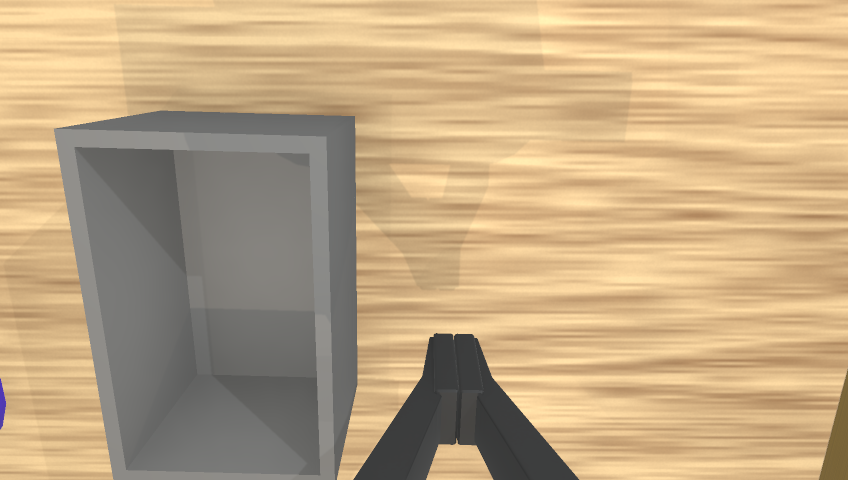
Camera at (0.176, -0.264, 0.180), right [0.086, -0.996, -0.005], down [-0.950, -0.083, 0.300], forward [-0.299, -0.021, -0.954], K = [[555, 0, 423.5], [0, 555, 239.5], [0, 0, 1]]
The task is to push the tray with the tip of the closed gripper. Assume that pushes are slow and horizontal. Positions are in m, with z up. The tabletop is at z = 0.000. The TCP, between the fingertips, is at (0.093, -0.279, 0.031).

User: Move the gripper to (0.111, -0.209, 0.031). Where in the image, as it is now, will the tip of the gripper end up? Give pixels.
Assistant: (216, 283)

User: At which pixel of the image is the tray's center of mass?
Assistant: (247, 281)

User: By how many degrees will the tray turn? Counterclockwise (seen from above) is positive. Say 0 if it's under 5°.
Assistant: 0

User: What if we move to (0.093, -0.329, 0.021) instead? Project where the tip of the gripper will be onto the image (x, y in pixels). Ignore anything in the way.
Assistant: (606, 353)

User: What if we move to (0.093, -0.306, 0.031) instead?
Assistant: (541, 363)
